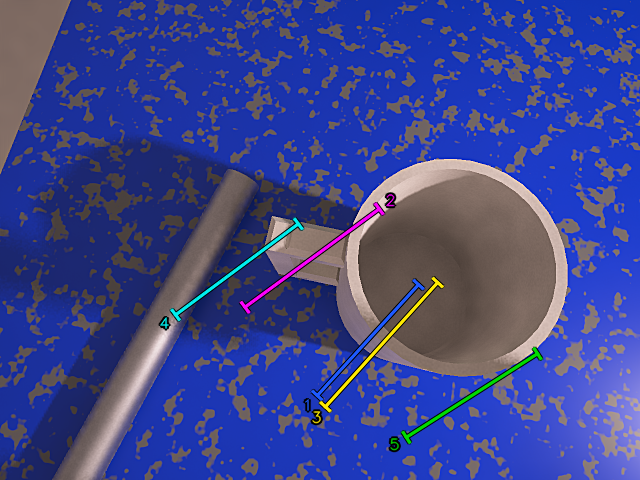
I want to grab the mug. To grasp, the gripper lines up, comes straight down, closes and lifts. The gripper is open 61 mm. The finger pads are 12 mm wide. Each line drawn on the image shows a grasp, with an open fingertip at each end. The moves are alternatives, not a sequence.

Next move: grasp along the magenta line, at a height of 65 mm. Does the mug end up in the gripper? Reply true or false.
false

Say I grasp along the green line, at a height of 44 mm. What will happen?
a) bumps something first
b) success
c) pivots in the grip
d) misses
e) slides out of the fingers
d

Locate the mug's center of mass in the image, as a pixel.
(405, 279)
